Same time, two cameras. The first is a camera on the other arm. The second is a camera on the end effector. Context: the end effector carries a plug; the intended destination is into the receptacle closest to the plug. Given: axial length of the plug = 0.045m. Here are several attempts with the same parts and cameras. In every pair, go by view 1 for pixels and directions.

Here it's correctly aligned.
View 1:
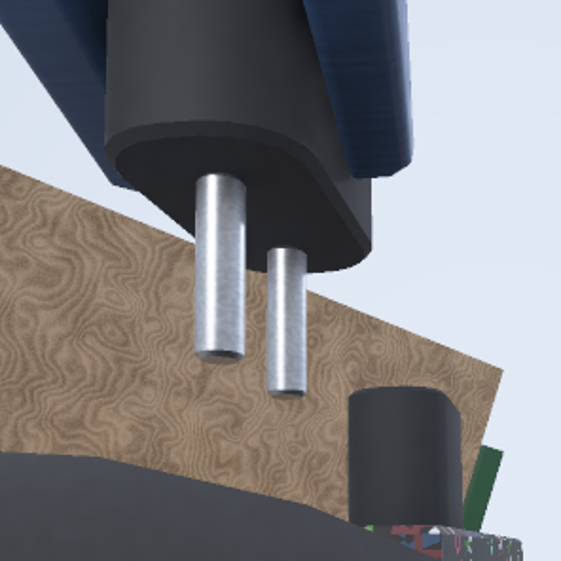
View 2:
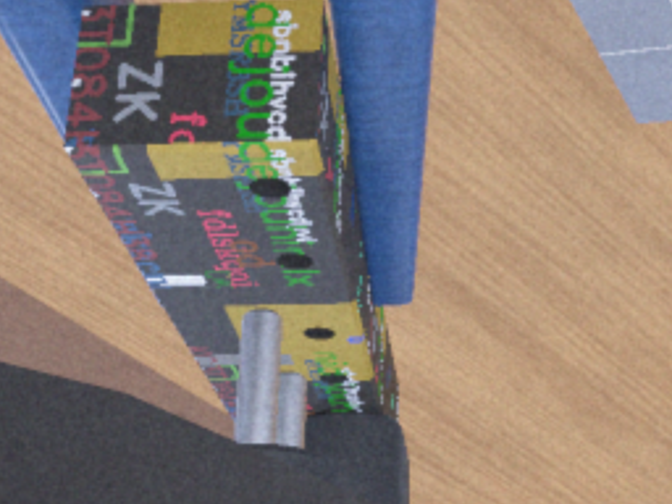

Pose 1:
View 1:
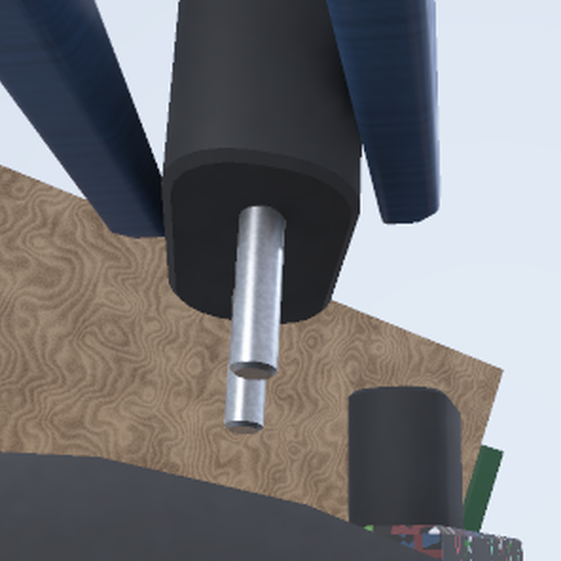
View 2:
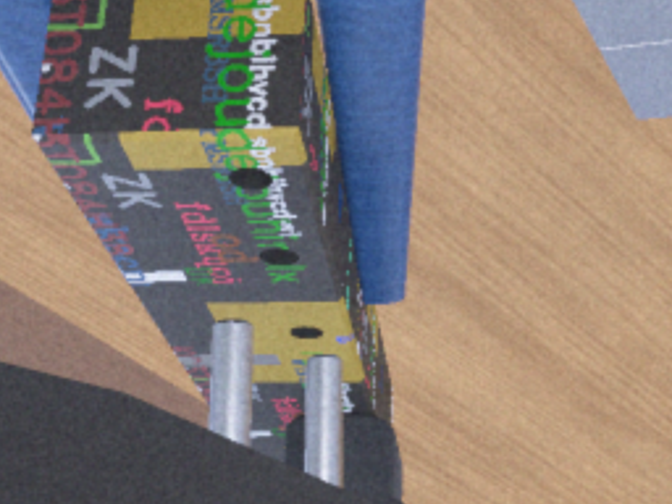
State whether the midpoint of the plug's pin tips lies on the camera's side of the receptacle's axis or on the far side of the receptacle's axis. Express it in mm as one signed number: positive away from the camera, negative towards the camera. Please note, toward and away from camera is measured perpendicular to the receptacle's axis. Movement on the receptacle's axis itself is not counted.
3.5

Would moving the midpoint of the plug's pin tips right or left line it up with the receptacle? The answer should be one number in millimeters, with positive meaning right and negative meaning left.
0.9

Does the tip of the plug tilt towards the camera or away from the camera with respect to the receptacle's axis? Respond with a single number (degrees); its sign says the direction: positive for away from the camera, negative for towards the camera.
-8.4

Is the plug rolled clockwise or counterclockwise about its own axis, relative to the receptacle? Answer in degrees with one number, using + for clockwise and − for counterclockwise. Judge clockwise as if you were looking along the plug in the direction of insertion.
-23.2

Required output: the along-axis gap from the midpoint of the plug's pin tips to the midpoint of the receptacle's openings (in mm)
13.6 mm

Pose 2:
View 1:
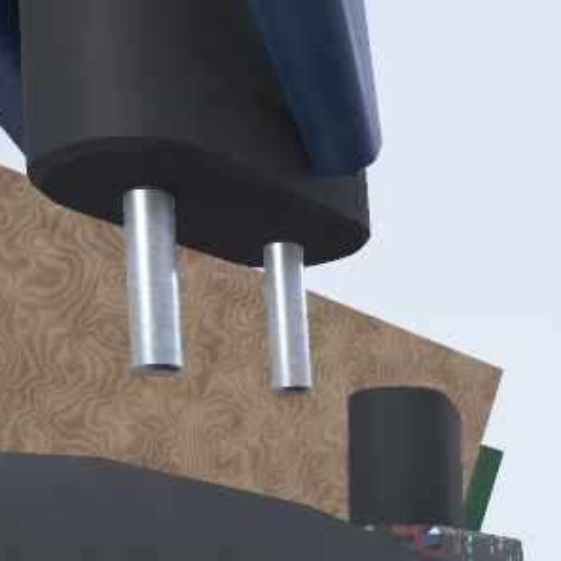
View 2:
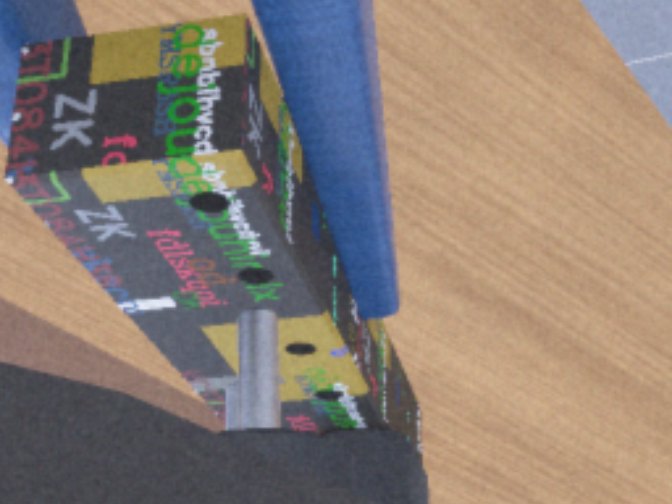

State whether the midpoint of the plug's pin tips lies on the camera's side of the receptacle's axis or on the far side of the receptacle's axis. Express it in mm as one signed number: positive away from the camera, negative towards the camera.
0.7

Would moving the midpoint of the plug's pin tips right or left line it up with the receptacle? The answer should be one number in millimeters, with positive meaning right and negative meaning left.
2.4

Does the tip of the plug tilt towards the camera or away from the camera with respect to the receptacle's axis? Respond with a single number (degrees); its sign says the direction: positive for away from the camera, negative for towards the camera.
0.9

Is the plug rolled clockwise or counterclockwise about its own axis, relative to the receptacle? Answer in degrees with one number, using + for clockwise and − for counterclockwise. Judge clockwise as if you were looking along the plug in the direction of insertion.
21.4

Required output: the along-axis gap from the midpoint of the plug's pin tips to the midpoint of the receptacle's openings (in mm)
15.2 mm
